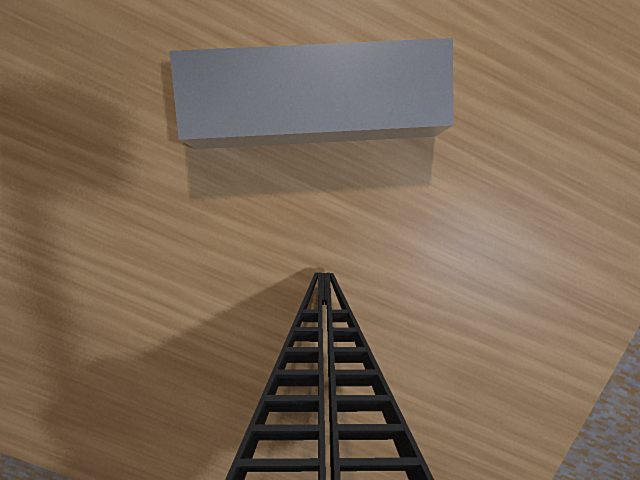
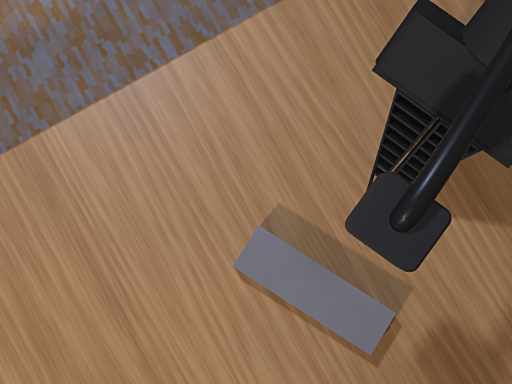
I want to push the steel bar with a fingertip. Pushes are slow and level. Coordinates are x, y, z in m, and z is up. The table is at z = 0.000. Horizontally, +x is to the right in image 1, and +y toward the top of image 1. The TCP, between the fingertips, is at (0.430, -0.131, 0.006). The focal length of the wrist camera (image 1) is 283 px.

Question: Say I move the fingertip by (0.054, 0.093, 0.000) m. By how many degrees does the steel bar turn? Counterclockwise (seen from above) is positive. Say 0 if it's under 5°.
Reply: 18
